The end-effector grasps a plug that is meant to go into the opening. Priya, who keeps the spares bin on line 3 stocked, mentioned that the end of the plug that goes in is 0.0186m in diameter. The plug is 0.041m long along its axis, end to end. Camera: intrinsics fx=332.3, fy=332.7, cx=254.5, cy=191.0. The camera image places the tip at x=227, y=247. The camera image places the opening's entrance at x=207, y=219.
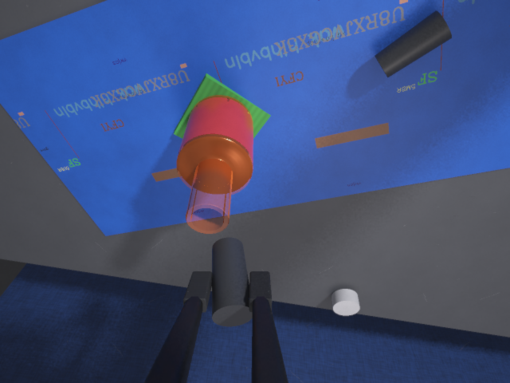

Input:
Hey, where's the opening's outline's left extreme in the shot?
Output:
x=190, y=218
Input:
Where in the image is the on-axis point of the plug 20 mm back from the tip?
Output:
x=230, y=277
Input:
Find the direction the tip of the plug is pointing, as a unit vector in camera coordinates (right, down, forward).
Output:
[-0.12, -0.65, 0.75]
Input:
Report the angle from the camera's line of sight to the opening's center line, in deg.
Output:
47
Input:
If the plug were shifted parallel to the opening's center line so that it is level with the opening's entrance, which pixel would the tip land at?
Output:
x=229, y=230
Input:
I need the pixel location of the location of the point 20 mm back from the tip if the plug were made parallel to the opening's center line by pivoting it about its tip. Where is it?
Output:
x=225, y=278
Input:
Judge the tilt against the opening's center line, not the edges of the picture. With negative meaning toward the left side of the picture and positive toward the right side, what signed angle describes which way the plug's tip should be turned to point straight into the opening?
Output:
+7°
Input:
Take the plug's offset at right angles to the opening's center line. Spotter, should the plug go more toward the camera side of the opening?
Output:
Yes
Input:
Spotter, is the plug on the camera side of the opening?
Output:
No
